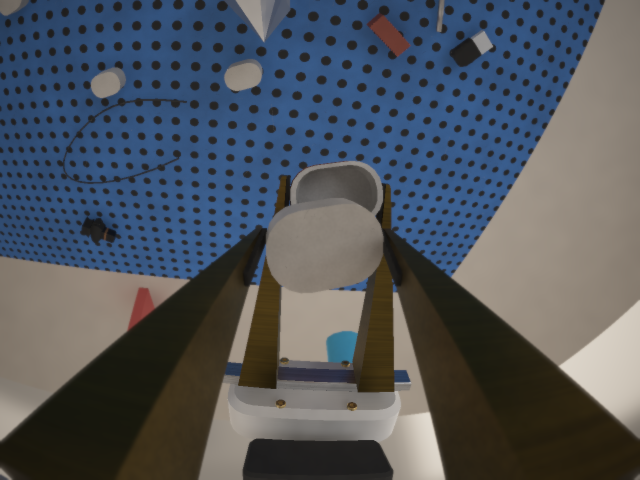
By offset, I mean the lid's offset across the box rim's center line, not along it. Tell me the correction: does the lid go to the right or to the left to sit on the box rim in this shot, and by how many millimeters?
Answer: To the right, 6.3 millimeters
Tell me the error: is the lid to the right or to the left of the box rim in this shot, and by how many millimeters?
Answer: To the left, 6.3 millimeters
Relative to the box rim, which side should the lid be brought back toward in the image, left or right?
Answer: Right
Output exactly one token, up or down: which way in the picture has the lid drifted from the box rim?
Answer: down
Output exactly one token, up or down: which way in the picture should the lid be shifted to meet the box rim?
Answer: up
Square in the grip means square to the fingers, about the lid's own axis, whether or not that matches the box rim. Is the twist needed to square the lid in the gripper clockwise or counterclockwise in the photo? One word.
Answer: clockwise
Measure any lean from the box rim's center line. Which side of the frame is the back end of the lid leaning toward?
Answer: Right
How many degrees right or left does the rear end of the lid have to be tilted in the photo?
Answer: 8° left.
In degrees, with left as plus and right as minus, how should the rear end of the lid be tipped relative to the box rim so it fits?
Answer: +8°
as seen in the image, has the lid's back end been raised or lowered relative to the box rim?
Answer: it's been lowered.
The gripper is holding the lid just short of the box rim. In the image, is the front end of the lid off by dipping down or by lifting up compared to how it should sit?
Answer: up
